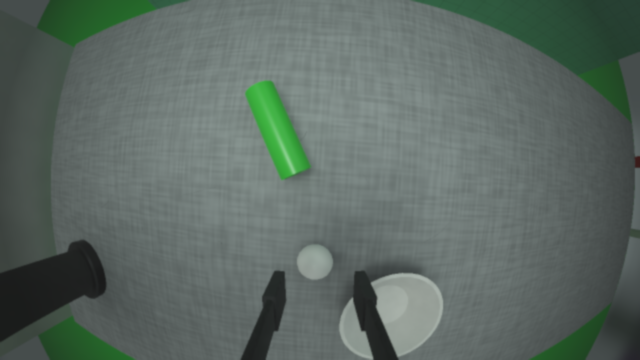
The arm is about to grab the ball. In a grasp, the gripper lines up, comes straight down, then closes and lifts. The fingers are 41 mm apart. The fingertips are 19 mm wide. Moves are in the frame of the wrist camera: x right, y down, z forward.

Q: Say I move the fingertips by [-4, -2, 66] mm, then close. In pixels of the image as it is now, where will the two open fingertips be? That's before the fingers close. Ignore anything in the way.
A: [291, 251] and [339, 251]

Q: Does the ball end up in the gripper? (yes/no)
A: yes

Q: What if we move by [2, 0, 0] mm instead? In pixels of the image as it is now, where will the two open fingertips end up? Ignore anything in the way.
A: [288, 286] and [356, 286]
